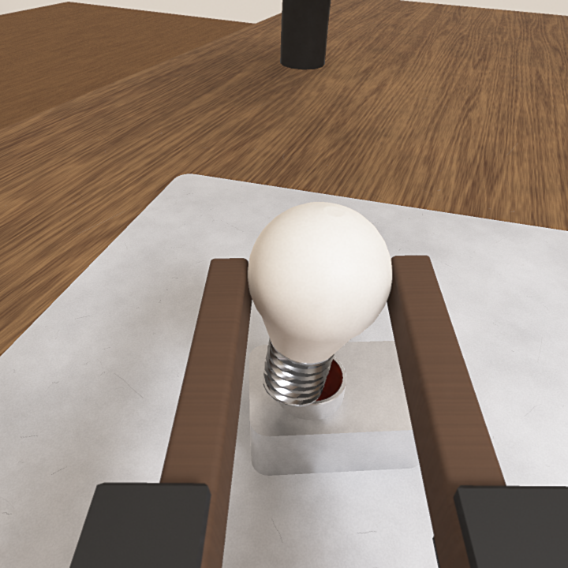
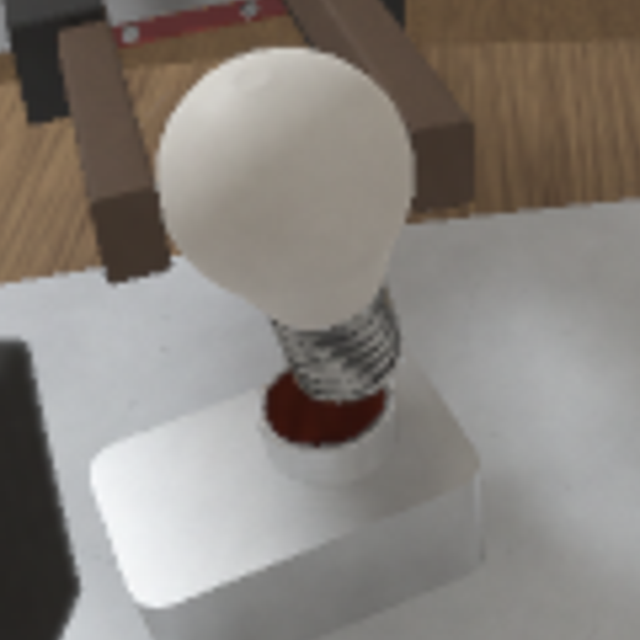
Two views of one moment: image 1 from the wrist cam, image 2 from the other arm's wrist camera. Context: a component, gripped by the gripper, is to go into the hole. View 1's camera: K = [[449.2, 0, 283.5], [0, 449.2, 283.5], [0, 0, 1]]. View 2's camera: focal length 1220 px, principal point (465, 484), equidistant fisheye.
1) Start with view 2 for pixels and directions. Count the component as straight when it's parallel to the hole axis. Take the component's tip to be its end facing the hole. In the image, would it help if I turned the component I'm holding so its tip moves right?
No
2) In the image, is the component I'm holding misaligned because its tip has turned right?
Yes
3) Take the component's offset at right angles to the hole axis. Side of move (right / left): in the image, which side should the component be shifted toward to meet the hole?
Left
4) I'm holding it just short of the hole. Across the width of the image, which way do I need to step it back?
To the left.
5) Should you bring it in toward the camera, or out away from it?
In toward the camera
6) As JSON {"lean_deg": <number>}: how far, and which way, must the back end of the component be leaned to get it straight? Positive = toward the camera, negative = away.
{"lean_deg": -5}
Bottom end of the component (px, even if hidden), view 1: (292, 383)
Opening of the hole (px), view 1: (311, 374)
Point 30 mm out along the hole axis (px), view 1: (316, 325)
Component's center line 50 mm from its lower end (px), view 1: (315, 287)
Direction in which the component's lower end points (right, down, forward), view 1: [-0.15, 0.79, 0.59]
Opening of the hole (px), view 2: (323, 399)
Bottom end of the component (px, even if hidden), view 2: (348, 359)
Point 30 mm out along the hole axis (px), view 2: (303, 298)
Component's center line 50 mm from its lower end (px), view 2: (292, 198)
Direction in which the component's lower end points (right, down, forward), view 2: [0.14, 0.54, 0.83]
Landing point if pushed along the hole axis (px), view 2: (349, 368)
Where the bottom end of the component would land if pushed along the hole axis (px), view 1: (292, 387)
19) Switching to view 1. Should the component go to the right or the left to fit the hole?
It should go to the right.
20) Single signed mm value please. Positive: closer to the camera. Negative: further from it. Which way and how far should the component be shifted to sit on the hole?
-7.6
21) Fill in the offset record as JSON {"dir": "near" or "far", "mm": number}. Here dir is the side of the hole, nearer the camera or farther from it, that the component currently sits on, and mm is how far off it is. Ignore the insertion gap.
{"dir": "near", "mm": 7.6}
